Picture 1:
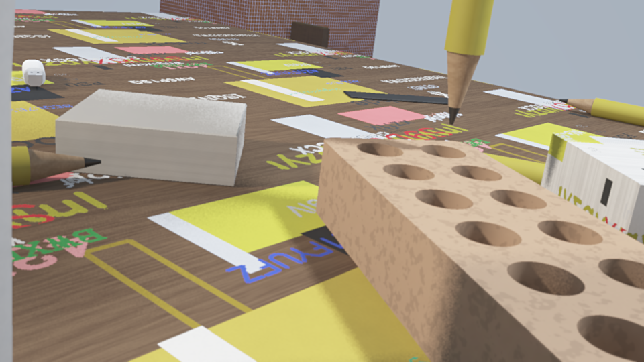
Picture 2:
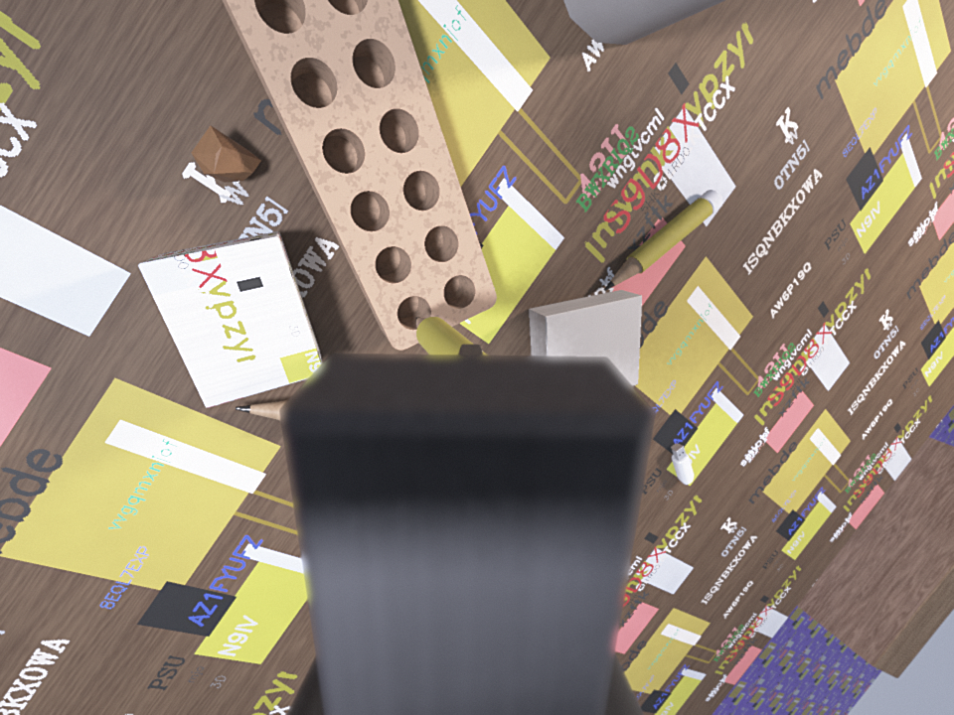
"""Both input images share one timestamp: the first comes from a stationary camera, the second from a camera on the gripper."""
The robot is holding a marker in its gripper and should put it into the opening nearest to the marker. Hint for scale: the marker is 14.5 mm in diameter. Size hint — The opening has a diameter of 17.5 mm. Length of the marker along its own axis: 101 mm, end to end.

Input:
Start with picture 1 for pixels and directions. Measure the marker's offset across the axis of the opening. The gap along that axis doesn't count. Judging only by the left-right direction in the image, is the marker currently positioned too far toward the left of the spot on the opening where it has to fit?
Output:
No
